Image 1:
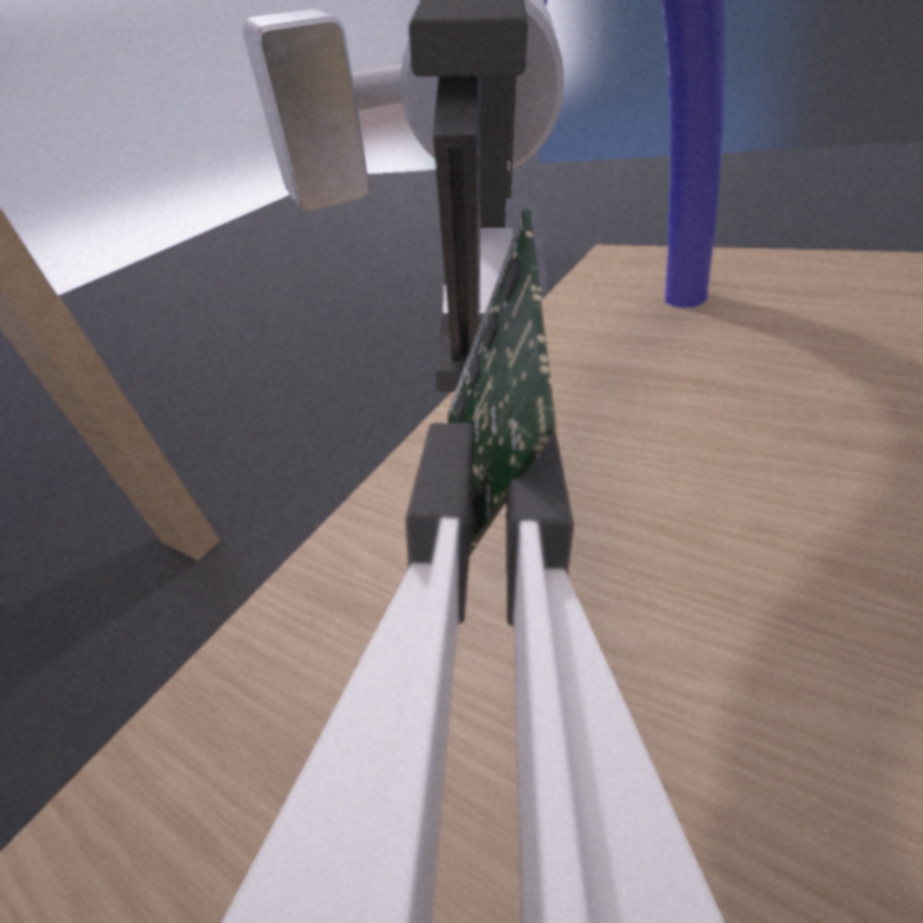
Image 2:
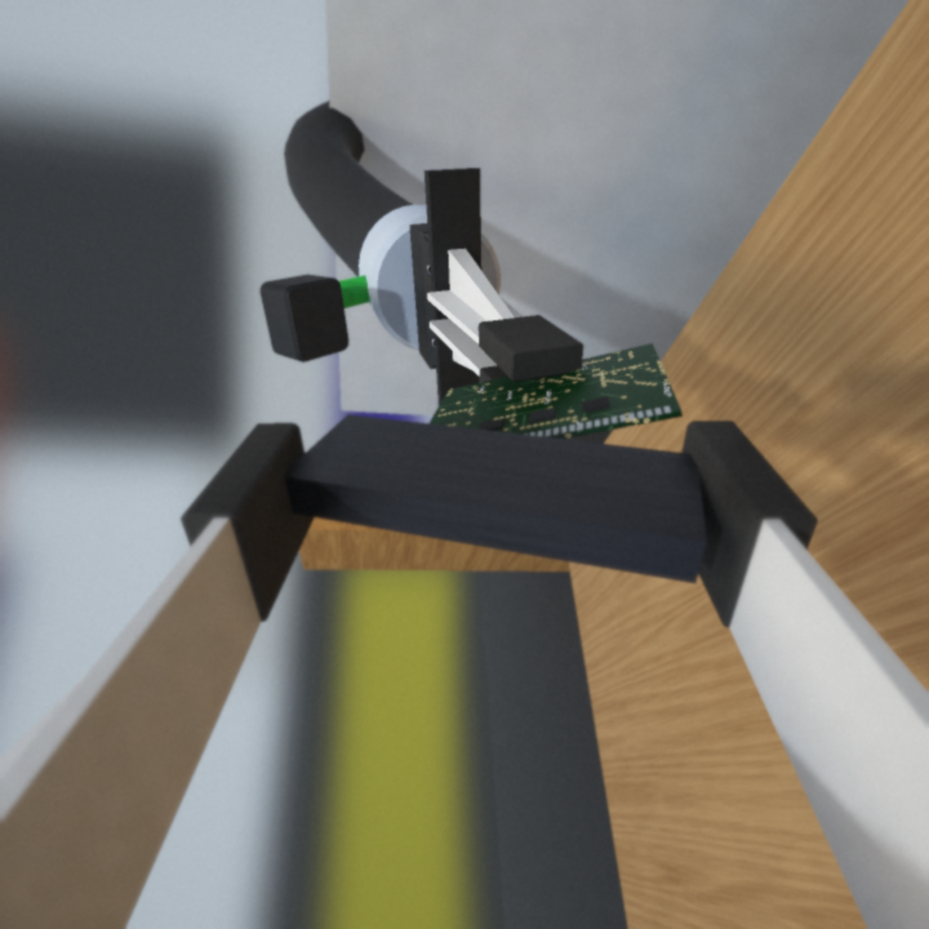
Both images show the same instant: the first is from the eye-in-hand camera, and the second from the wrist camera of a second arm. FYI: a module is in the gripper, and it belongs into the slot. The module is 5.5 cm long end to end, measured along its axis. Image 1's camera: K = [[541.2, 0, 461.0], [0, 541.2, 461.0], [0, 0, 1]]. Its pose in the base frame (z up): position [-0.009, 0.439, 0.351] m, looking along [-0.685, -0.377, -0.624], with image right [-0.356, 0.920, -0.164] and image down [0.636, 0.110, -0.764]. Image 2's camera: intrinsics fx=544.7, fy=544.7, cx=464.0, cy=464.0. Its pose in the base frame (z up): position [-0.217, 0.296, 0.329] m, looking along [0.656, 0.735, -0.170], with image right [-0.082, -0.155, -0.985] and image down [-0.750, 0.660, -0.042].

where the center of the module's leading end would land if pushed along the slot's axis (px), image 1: [482, 286]
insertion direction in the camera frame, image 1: [0.04, -0.90, 0.44]
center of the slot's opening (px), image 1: [461, 276]
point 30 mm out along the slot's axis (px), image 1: [456, 370]
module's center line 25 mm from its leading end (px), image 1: [483, 407]
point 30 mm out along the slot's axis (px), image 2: [532, 396]
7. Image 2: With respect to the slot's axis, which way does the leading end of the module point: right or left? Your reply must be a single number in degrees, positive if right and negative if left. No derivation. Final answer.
6
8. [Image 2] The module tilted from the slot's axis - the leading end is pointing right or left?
right
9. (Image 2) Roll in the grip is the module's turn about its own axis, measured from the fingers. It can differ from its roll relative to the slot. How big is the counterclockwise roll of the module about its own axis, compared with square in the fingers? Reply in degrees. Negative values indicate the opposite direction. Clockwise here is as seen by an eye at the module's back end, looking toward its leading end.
-16
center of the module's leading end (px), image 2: [534, 442]
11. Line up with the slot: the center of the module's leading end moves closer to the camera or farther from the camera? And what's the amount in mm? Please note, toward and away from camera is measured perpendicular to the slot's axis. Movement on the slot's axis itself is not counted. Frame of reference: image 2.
4.1 mm closer
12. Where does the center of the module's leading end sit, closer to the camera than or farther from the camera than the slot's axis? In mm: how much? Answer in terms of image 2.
4.1 mm farther
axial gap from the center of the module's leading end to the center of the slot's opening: 15.2 mm
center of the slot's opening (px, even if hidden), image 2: [507, 450]
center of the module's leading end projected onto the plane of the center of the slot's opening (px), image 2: [521, 473]
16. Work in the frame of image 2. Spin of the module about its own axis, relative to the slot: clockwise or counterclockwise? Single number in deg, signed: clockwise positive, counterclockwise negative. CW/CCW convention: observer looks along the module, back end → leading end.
16
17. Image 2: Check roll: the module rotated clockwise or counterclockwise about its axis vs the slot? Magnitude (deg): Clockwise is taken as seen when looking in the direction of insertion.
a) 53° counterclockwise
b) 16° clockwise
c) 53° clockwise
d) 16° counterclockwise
b
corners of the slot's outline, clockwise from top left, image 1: [448, 151], [461, 151], [469, 357], [460, 357]
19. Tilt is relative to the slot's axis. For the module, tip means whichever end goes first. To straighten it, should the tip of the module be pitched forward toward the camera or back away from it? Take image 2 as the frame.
The tip should be pitched back away from the camera.
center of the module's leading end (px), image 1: [480, 331]
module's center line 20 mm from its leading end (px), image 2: [538, 410]
